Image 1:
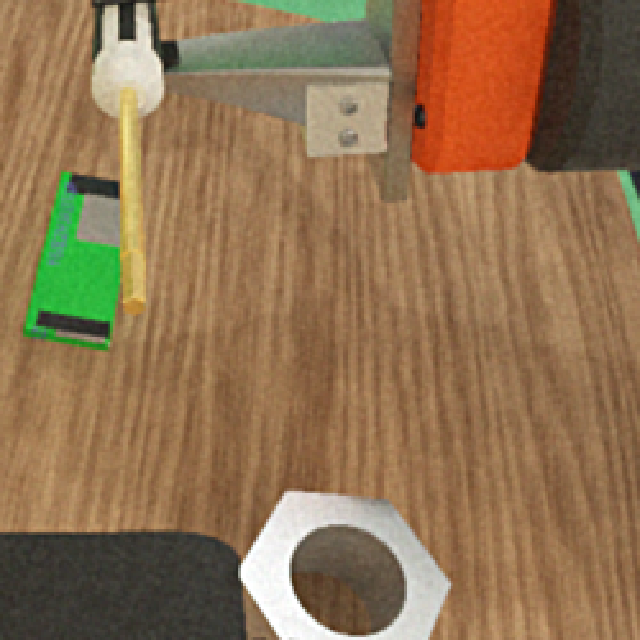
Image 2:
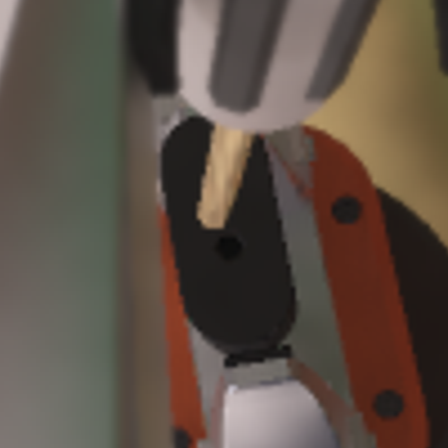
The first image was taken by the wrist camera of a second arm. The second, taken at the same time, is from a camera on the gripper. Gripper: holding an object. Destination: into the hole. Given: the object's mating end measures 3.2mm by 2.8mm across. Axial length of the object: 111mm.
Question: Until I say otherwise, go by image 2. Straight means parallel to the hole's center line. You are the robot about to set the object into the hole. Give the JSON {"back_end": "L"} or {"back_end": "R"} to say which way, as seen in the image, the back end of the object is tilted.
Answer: {"back_end": "R"}
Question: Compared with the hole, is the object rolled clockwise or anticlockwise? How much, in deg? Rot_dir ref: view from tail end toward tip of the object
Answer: Can't tell exactly from this view: somewhere between 31° clockwise and 4° anticlockwise. A closer look or another angle would help.
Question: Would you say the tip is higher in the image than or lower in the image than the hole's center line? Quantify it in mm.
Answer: 2.3 mm lower
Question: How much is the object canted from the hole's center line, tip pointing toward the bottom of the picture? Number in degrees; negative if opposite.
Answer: 1
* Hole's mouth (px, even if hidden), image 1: [116, 567]
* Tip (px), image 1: [134, 306]
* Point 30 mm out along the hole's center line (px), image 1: [115, 348]
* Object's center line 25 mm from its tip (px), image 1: [131, 200]
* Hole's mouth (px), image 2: [230, 246]
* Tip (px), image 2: [213, 215]
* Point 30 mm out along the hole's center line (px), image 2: [213, 205]
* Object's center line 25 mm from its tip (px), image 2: [226, 163]
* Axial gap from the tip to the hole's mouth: 37.2 mm
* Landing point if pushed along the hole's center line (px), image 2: [234, 264]
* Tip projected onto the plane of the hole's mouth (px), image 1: [139, 567]
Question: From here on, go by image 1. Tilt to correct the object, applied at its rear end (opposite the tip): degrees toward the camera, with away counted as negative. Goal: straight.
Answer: 7°
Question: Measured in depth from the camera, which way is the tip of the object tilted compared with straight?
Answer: Toward the camera
